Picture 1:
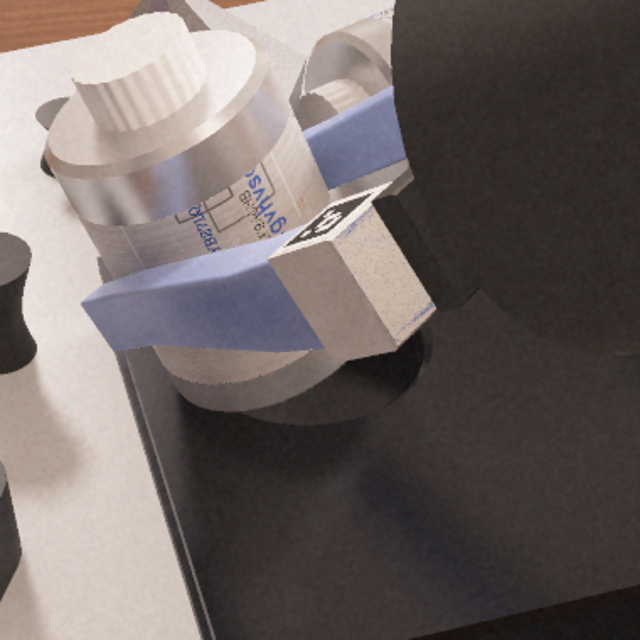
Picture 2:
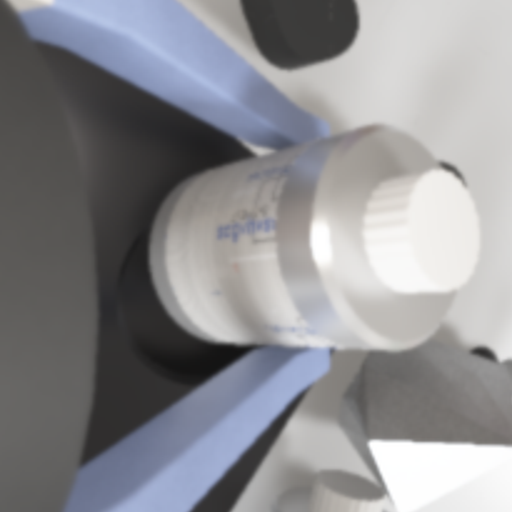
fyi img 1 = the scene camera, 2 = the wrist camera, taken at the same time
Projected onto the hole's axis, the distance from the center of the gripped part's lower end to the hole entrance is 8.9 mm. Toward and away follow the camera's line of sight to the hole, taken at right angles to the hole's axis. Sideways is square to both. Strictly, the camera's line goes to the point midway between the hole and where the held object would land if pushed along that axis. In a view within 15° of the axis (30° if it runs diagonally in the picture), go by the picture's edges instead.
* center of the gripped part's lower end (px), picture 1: x=275, y=340
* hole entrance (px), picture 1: x=308, y=340
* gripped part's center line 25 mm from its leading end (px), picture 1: x=234, y=260
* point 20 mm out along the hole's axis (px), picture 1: x=306, y=276
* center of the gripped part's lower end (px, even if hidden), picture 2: x=222, y=255
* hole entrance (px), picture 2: x=214, y=292
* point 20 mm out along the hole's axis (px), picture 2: x=234, y=304
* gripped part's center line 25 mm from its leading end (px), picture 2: x=274, y=249
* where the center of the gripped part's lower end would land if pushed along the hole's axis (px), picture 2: x=213, y=251
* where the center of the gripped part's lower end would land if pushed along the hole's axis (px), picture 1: x=276, y=368
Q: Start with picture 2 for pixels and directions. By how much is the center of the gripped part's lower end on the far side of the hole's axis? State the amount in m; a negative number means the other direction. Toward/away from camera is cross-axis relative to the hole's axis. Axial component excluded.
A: -0.0065
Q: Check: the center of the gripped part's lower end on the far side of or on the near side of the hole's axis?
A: near side
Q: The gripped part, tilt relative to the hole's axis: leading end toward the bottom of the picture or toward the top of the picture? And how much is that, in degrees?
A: 18° down
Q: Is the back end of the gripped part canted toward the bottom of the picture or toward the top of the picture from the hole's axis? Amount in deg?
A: 18° up
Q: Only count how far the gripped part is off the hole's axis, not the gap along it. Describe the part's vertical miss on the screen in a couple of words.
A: Too far up
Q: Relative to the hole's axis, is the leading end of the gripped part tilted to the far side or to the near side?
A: near side
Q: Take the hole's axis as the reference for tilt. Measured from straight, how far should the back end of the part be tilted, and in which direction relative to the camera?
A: 10°, toward the camera
